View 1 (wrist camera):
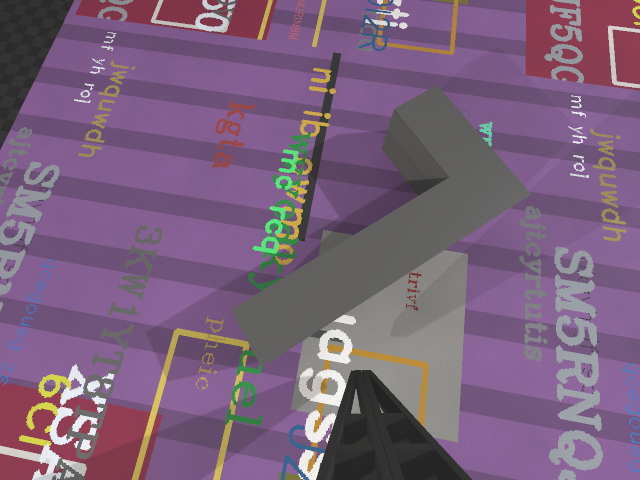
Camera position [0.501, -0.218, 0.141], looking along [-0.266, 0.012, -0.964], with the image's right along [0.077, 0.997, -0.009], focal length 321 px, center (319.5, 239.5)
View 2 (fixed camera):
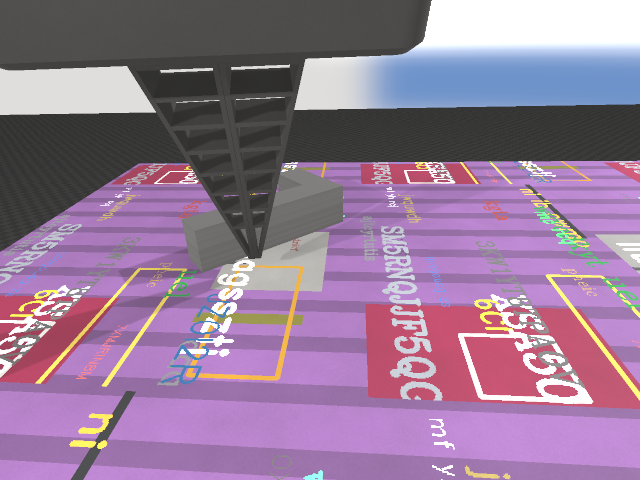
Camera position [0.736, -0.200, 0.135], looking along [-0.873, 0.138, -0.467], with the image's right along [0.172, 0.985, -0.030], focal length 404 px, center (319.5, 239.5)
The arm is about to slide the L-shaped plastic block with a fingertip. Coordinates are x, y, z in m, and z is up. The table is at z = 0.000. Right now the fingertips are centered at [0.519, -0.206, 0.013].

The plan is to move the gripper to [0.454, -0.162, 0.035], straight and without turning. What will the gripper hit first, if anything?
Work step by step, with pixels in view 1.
Path of the gripper's tip: [361, 376] to [468, 180]
Height above the table: 0.013 m to 0.035 m
After 0.040 m, a finger hits the L-shaped plastic block at [403, 275].
Answer: The L-shaped plastic block
